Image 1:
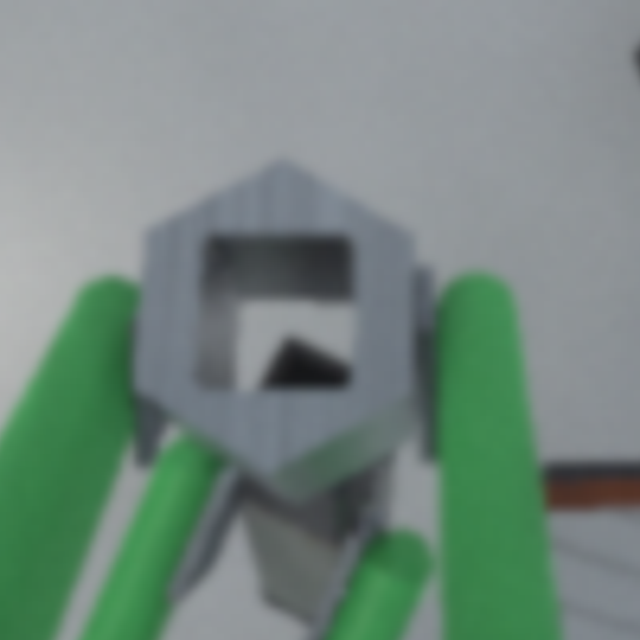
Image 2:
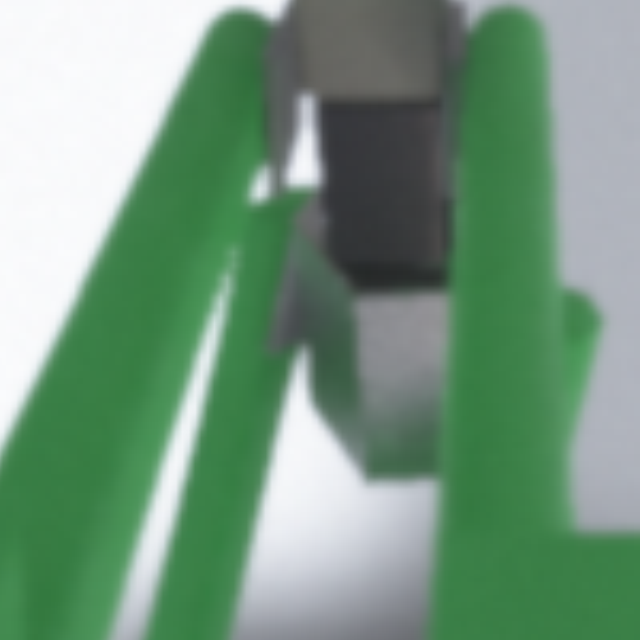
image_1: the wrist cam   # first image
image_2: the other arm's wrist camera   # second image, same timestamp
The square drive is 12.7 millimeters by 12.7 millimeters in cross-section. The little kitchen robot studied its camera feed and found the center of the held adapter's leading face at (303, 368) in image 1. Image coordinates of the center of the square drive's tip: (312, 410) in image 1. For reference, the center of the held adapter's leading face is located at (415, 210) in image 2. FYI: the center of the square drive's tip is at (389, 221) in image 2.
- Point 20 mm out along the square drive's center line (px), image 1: (308, 353)
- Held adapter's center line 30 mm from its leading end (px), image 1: (276, 311)
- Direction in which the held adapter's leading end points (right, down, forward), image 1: [0.00, 0.34, 0.94]
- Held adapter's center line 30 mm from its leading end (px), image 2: (420, 393)
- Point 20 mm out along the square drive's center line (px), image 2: (397, 329)
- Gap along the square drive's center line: 1.9 mm
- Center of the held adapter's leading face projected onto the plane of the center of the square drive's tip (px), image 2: (414, 199)
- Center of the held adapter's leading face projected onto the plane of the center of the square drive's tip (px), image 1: (303, 373)

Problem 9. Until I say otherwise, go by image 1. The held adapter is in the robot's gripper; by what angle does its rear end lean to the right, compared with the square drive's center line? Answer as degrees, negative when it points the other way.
-3

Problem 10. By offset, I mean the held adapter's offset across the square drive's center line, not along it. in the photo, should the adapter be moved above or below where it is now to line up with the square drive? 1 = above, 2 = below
2

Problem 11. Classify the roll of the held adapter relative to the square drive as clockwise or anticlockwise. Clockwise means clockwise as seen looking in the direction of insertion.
Anticlockwise

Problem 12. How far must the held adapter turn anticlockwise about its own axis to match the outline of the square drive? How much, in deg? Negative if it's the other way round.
-25

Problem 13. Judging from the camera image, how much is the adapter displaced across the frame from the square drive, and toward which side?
1.0 mm toward the left

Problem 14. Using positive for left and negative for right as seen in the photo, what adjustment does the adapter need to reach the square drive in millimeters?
-1.0 mm

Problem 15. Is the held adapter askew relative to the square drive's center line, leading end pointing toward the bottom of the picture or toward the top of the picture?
Up

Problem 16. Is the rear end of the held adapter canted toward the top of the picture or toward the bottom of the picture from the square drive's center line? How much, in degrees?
Down, 7 deg

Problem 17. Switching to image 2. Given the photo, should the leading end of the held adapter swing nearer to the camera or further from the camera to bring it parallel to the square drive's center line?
Nearer

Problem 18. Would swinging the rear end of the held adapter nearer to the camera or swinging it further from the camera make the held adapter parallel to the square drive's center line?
Further
